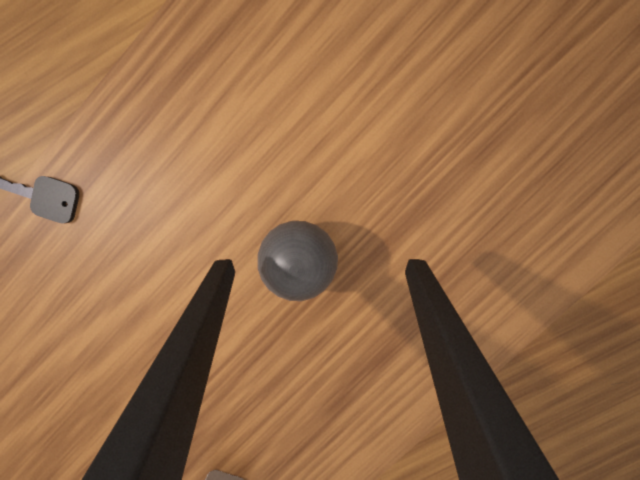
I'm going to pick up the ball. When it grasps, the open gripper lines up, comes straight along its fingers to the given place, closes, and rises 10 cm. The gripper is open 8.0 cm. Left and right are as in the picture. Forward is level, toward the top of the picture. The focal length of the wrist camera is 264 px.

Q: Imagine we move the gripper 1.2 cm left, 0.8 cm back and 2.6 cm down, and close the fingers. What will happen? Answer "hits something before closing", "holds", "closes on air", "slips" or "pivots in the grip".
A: holds

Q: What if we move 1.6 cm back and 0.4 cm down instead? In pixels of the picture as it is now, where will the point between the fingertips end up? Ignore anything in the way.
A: (320, 295)

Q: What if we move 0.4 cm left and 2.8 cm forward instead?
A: (311, 204)

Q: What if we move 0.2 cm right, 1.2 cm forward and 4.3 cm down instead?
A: (323, 231)
